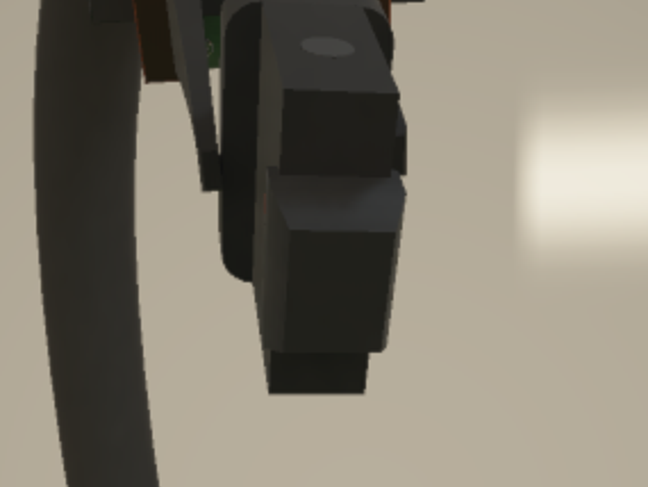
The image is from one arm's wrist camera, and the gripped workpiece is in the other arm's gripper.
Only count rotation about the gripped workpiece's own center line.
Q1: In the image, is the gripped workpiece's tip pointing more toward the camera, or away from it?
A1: toward
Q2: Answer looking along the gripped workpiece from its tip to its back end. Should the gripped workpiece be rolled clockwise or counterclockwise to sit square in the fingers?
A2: counterclockwise
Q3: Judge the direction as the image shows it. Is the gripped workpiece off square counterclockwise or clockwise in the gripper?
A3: clockwise
